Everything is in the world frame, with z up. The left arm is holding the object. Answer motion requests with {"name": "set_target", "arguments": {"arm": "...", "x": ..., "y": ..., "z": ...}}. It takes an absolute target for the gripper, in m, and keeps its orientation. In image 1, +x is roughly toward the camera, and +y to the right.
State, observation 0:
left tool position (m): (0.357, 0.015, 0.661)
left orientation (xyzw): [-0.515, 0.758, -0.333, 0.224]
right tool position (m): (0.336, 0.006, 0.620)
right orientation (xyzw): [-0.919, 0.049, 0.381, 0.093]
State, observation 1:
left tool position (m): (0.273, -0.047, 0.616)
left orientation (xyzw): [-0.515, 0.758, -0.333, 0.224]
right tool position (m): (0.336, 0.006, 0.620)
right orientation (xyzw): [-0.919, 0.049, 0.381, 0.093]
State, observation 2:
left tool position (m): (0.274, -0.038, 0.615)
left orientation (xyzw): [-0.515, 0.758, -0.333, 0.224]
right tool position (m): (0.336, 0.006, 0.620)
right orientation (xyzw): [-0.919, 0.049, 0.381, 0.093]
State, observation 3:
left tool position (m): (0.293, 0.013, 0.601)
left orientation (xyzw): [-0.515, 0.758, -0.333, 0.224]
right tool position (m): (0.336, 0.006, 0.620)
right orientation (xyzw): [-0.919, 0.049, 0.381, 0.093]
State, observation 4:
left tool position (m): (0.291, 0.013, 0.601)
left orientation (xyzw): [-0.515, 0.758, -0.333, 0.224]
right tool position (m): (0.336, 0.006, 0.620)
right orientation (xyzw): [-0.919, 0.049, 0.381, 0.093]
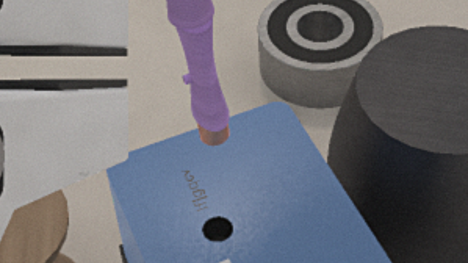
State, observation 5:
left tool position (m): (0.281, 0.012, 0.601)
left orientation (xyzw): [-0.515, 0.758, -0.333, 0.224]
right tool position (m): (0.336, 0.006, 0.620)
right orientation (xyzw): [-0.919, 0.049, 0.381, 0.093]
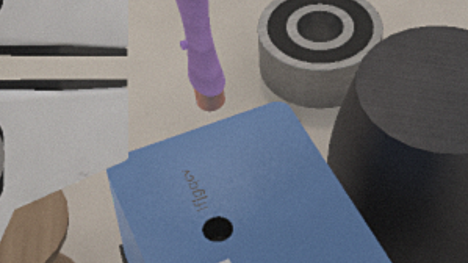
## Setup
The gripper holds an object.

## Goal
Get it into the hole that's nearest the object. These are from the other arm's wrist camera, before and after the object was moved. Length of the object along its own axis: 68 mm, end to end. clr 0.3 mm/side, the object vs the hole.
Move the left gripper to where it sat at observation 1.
{"name": "set_target", "arguments": {"arm": "left", "x": 0.273, "y": -0.047, "z": 0.616}}
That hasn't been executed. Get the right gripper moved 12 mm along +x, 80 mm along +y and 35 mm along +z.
{"name": "set_target", "arguments": {"arm": "right", "x": 0.348, "y": 0.086, "z": 0.655}}
